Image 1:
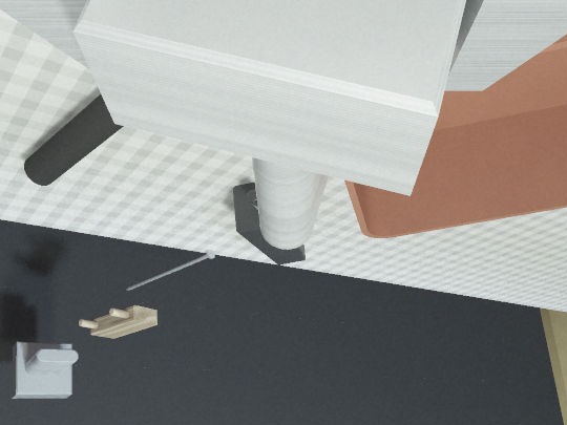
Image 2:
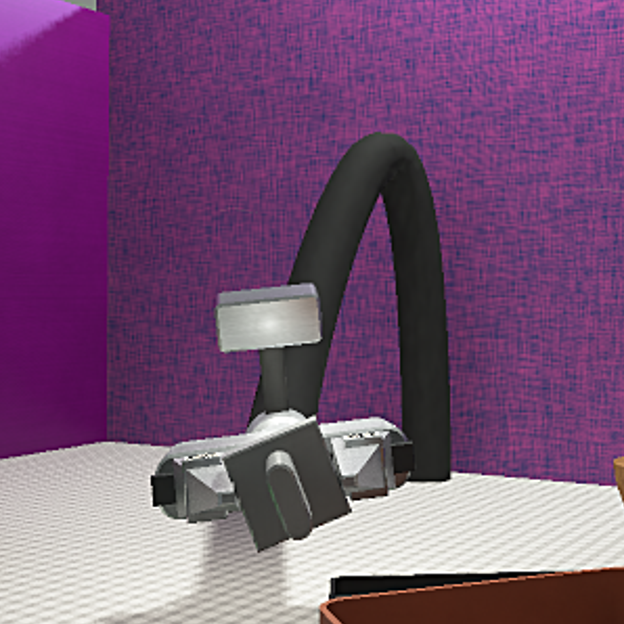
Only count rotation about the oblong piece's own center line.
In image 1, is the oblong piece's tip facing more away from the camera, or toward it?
away
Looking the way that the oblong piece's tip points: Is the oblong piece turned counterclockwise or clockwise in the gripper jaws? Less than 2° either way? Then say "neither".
clockwise
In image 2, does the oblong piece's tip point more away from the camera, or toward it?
toward
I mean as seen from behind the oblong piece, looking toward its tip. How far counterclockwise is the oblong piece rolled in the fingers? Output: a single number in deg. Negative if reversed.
-15
